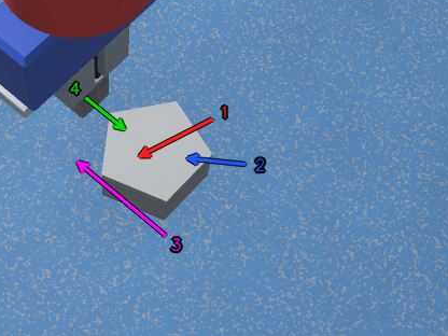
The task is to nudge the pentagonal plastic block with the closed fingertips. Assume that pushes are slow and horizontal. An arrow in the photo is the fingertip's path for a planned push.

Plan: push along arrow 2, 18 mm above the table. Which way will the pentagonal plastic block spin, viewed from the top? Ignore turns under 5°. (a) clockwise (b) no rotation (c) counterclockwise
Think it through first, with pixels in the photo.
The push goes from [244, 164] to [188, 158].
In the photo, it goes mostly left.
The center of mass is at [152, 159]. Projected to the push's height, it's at [152, 154].
The push's line passes through the center of mass.
Pushing left, through the center of mass, slides it with almost no turn.
Answer: b
